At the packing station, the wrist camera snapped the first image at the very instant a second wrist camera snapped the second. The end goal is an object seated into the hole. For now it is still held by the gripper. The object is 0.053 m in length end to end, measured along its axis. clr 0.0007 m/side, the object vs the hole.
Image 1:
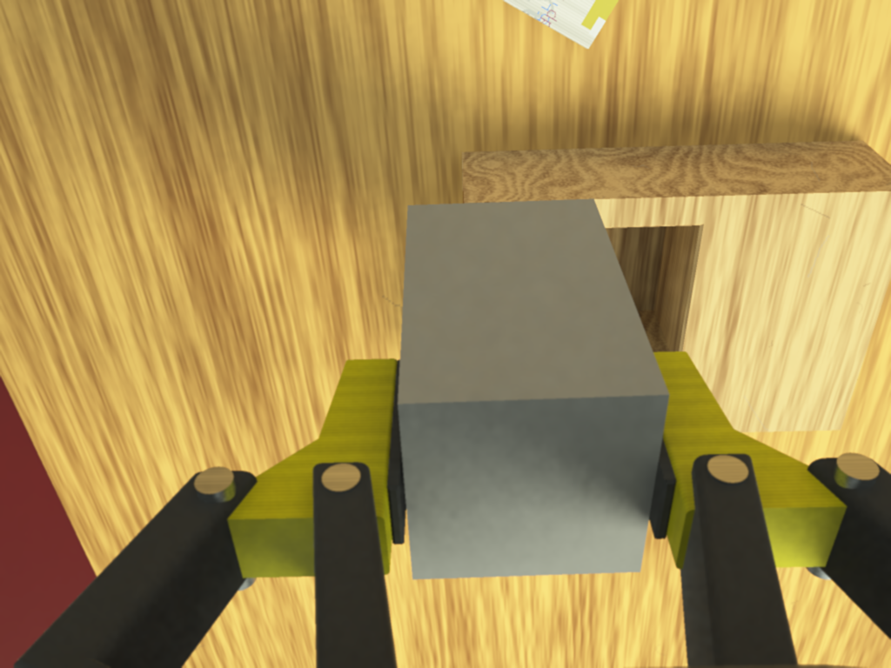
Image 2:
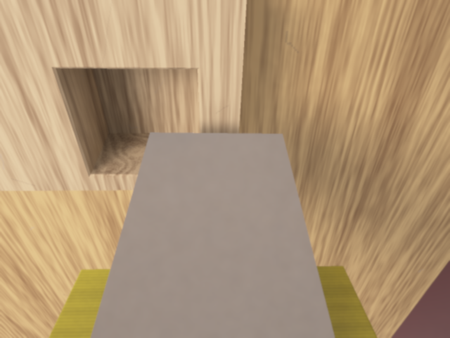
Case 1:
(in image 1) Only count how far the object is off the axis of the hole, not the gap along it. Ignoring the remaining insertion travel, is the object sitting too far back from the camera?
No.

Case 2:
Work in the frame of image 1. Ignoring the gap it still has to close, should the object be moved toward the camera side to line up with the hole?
No

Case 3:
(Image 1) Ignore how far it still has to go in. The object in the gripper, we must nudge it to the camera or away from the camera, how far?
Away from the camera, 15 mm.

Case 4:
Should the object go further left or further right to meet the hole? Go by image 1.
right

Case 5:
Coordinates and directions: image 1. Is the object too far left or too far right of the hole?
left

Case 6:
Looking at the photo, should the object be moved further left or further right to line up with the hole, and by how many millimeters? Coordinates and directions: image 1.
Further right, 18 mm
